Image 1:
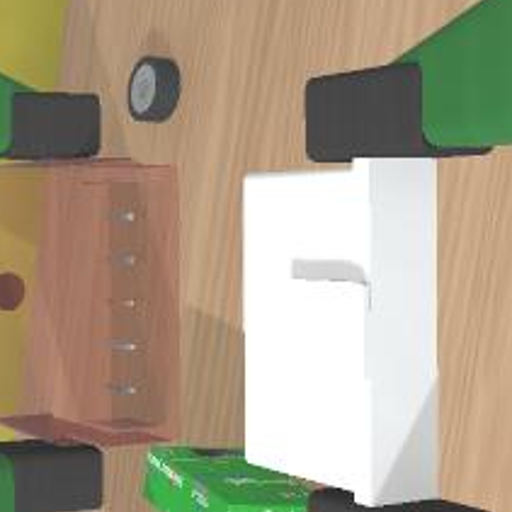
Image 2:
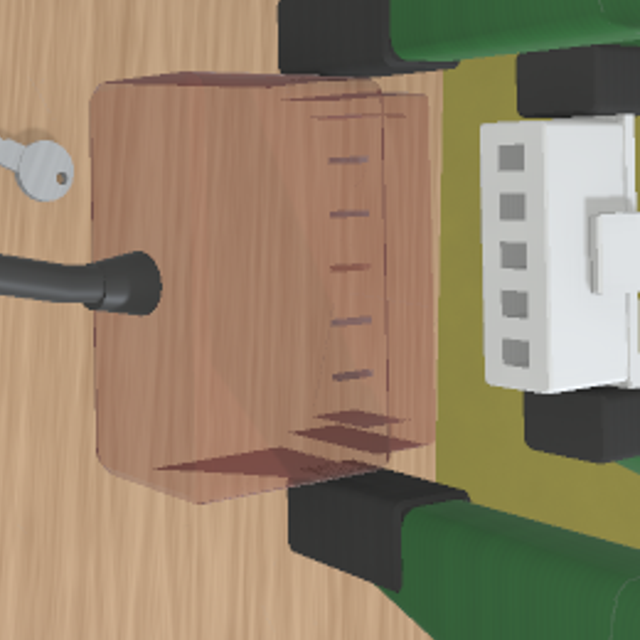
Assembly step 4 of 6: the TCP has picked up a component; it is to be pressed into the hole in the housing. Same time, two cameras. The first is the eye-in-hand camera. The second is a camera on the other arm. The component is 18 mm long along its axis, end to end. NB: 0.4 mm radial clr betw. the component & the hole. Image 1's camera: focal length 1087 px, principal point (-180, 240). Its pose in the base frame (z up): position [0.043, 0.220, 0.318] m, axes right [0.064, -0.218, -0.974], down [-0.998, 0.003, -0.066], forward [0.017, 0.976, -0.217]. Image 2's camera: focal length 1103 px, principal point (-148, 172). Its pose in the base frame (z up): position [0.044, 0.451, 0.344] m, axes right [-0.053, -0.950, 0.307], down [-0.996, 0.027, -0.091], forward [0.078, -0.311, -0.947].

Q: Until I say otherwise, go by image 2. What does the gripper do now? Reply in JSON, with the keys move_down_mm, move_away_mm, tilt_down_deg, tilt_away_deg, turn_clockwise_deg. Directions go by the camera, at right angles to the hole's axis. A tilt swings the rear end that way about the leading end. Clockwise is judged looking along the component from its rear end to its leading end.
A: {"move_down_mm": 0.0, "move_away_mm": 0.0, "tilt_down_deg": 0, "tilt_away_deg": 0, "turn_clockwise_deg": 0}
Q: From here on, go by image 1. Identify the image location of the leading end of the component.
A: (271, 317)
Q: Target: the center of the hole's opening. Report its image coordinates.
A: (138, 304)
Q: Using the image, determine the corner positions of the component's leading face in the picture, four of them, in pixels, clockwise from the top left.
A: (241, 174), (299, 174), (301, 457), (243, 463)
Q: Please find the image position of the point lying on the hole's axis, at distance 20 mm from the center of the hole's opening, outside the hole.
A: (244, 314)
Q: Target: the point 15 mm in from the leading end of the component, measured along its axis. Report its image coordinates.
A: (380, 328)
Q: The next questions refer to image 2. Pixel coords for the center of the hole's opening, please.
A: (377, 265)
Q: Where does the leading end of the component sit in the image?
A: (513, 255)
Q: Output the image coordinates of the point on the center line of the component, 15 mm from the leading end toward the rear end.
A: (586, 250)
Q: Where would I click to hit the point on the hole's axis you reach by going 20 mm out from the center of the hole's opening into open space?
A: (490, 257)
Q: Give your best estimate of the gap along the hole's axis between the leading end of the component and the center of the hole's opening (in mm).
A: 24 mm
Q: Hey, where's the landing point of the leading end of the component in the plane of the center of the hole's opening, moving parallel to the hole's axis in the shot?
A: (377, 265)
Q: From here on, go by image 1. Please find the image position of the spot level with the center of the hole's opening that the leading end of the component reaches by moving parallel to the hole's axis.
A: (138, 304)
